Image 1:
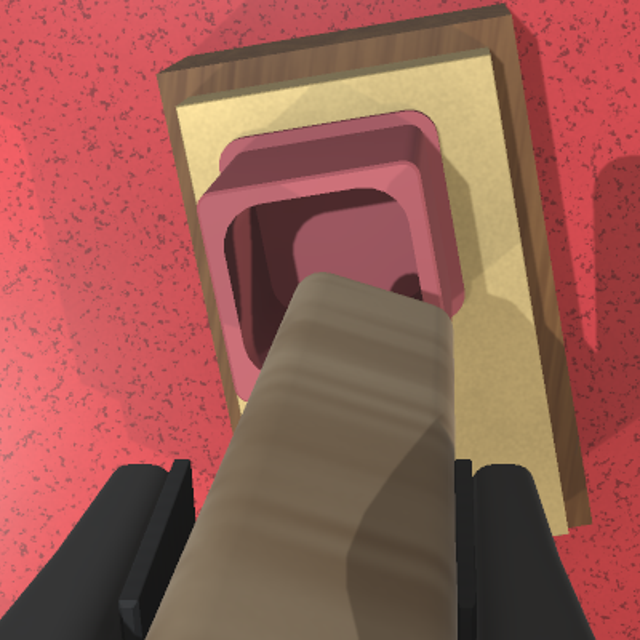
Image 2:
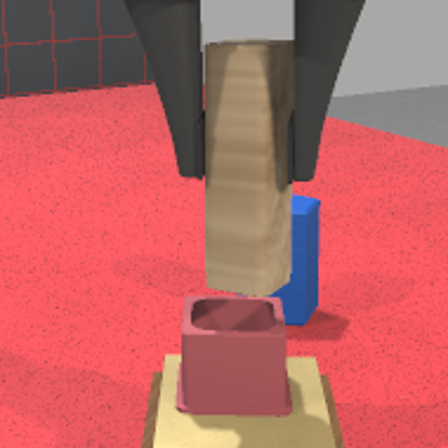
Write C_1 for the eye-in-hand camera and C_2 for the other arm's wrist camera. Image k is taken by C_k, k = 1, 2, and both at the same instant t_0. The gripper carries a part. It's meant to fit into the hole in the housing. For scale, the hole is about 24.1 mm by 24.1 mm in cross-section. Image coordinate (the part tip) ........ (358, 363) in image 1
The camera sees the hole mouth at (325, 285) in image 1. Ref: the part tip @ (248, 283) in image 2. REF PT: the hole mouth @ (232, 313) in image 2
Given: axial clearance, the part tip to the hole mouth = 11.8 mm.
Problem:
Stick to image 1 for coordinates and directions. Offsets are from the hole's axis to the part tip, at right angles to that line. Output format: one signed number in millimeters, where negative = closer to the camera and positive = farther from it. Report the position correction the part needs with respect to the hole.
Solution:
-3.7
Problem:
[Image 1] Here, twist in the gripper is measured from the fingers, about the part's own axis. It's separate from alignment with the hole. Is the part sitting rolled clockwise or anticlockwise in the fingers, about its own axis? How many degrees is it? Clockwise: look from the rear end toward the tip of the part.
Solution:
Clockwise, 18°
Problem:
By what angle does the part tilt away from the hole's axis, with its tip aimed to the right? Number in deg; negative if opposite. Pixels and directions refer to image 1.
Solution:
0
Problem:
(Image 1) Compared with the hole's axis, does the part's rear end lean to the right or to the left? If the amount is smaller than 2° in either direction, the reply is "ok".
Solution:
ok
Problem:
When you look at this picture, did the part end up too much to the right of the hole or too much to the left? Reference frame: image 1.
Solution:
right
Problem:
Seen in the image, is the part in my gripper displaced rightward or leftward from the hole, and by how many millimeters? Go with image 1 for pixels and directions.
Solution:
Rightward, 6.3 mm
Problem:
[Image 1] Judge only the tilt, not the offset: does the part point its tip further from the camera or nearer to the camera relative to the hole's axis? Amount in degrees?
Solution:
Further, 1°
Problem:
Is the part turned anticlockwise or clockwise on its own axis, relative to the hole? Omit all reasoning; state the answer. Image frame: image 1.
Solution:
Clockwise
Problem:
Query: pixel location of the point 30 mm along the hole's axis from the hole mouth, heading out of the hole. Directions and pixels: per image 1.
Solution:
(290, 394)
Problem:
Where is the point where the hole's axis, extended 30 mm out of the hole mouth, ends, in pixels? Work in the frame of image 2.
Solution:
(232, 215)
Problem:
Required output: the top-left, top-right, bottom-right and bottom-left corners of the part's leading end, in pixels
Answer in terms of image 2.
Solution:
(201, 287), (232, 268), (294, 278), (265, 299)
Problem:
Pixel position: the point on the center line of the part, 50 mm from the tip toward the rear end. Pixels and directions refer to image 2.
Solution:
(249, 106)
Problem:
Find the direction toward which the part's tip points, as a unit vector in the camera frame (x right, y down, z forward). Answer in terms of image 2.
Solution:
[0.03, 0.97, 0.23]
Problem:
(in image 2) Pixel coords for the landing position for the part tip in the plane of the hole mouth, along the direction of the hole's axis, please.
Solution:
(248, 322)
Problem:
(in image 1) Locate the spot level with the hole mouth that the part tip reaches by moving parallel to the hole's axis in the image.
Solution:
(366, 322)
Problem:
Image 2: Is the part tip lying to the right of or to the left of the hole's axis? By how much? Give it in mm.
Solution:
Right, 4.4 mm
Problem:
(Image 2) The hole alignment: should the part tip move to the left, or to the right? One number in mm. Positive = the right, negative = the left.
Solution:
-4.4
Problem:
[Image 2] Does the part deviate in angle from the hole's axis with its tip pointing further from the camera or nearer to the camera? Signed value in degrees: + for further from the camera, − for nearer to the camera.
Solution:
-1
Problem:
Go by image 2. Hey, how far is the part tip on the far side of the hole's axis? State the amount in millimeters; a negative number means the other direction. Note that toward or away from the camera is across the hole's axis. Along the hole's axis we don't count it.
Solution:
-5.9
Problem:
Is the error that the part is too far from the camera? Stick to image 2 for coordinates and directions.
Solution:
No
